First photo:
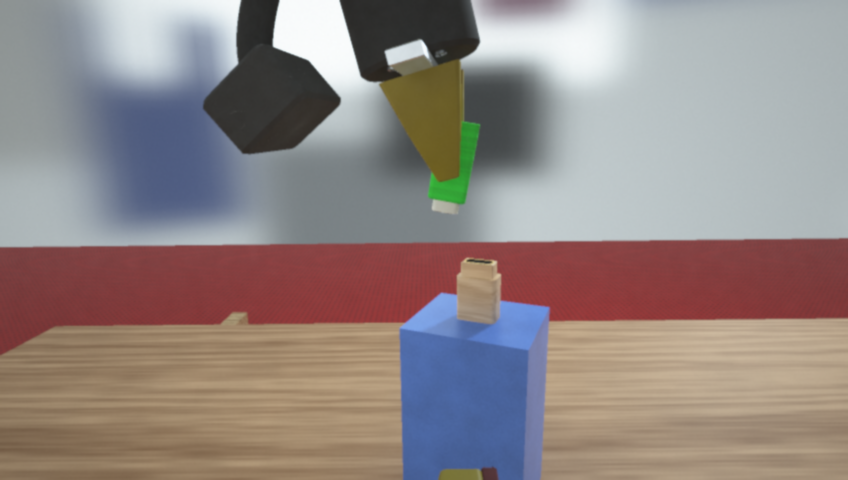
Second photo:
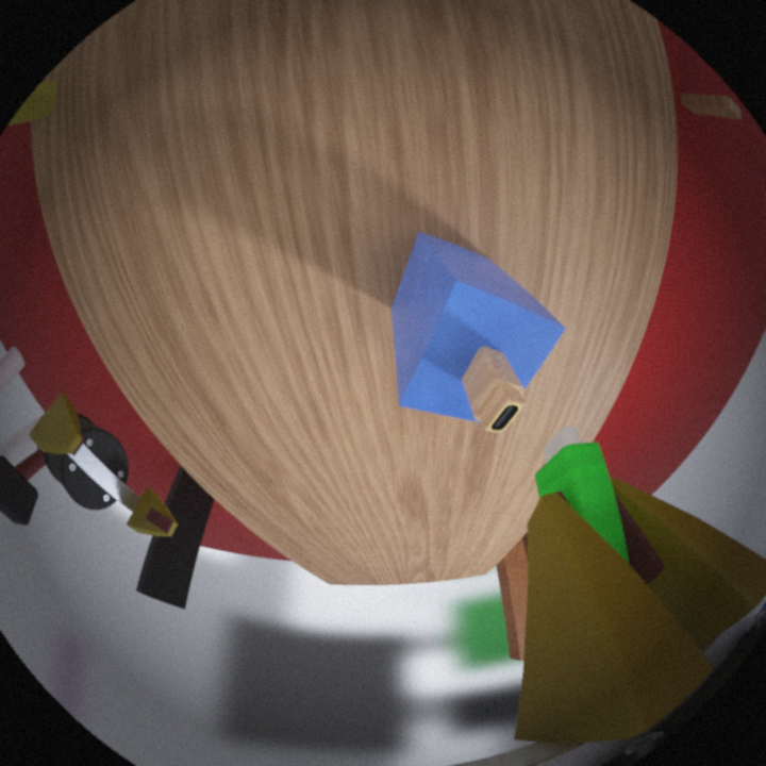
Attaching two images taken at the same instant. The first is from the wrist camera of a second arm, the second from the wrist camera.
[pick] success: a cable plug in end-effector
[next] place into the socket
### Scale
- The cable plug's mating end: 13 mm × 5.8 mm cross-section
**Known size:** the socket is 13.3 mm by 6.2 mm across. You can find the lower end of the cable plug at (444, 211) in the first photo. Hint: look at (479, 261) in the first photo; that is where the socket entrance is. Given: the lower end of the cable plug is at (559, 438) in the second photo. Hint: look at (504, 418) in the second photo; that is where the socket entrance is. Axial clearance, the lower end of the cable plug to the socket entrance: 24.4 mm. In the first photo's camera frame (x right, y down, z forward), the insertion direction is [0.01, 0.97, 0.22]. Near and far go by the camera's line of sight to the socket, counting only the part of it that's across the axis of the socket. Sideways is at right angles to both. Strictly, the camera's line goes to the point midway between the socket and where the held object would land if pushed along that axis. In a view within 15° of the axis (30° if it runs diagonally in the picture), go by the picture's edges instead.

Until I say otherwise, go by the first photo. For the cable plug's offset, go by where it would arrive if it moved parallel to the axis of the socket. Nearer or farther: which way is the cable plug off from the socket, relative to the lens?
Farther

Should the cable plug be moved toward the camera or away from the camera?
toward the camera

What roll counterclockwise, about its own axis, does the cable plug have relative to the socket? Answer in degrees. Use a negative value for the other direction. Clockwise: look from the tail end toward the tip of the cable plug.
+17

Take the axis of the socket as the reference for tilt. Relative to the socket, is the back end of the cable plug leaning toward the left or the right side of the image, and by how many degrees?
Toward the right side, 10 degrees

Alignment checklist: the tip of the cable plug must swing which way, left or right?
right

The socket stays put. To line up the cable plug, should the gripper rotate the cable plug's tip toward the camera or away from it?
Rotate the tip 3° toward the camera.

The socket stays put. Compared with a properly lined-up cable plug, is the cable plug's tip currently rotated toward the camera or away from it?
The tip is rotated 3° away from the camera.

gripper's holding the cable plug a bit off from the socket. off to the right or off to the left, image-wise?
to the left
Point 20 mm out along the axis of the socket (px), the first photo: (479, 221)
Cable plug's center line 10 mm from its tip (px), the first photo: (448, 191)
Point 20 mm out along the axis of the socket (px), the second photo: (522, 464)
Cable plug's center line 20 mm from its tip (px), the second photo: (578, 510)
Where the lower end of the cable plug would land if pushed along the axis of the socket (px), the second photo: (527, 380)
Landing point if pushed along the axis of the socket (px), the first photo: (444, 259)

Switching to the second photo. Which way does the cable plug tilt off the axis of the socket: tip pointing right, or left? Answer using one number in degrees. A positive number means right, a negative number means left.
+8

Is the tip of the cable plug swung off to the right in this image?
Yes.
